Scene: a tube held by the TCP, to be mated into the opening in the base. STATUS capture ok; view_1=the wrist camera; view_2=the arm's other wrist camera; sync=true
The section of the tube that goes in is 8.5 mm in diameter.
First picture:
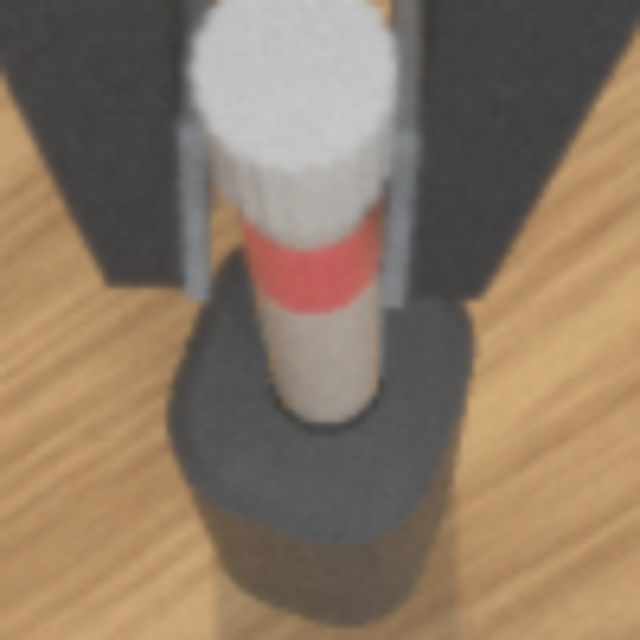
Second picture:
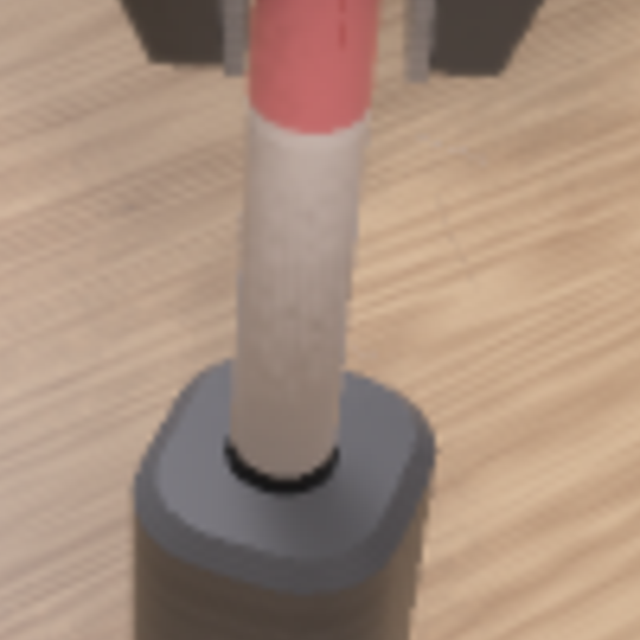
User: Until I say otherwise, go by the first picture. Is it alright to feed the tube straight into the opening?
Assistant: Yes. It's lined up and straight, so guide it straight in.

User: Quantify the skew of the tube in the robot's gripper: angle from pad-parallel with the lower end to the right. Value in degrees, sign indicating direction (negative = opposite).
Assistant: +2
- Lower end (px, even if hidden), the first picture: (326, 372)
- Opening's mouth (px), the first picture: (326, 375)
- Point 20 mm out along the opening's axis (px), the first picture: (321, 314)
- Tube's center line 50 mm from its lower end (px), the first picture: (305, 182)
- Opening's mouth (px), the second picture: (282, 452)
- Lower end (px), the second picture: (282, 441)
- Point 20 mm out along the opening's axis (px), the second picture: (294, 272)
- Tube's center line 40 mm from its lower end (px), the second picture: (313, 40)
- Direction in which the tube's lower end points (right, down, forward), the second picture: [-0.09, 0.63, 0.77]
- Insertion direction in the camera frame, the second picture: [-0.08, 0.63, 0.77]
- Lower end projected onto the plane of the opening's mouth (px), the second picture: (282, 452)
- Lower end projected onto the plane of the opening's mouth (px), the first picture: (326, 375)
